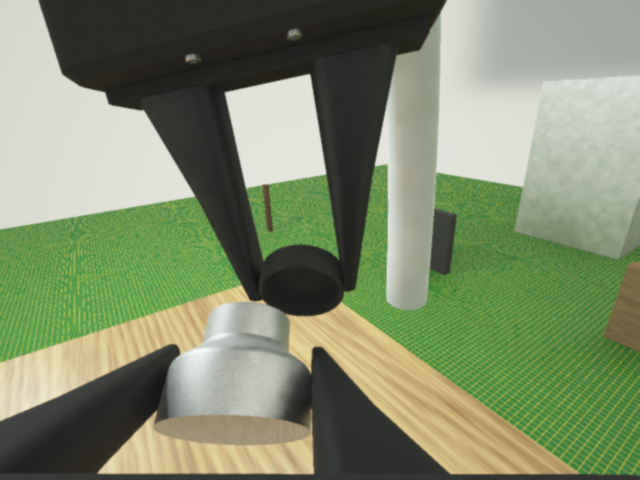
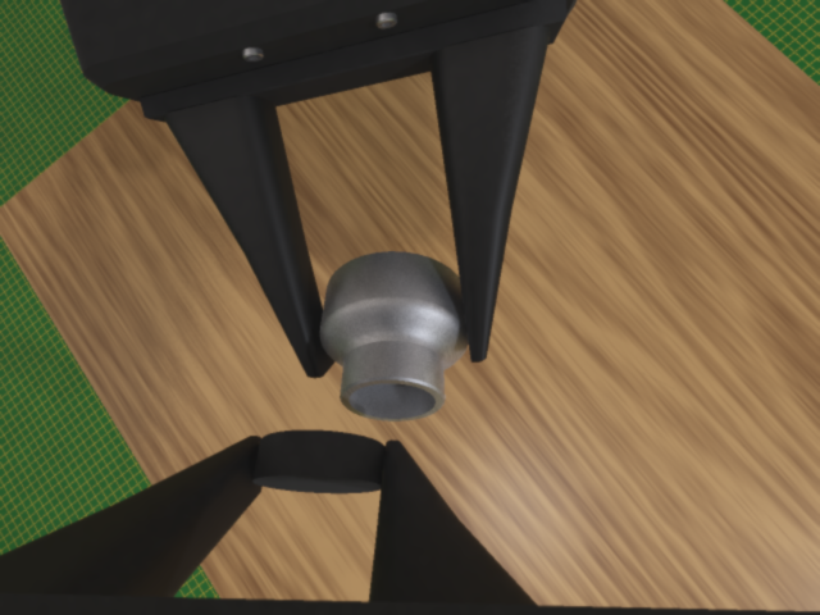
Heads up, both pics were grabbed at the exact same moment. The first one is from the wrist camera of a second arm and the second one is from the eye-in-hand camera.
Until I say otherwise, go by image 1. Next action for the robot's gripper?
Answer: Swing the held cap's back end 2 degrees to the left and 6 degrees nearer to the camera, pivoting on its leading end. Move the held cap 19.5 mm to the left and 3.2 mm further from the camera. Then push it straight on.
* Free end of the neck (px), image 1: (250, 320)
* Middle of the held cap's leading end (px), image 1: (301, 293)
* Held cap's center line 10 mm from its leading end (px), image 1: (302, 274)
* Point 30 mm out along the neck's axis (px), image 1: (258, 259)
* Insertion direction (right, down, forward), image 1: [0.00, 0.77, -0.63]
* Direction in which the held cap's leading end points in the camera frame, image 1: [-0.03, 0.71, -0.71]
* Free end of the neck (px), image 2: (392, 402)
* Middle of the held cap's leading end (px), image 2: (324, 444)
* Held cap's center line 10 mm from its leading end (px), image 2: (319, 481)
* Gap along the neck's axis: 12.0 mm
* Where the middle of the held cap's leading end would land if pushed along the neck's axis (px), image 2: (329, 406)
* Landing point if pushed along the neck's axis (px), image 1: (300, 320)
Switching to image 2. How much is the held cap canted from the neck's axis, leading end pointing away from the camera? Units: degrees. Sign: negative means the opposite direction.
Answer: -6
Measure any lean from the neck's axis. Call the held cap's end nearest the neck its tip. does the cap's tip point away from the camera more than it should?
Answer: no
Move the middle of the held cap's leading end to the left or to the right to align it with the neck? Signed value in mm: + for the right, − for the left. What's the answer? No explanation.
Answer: 19.0
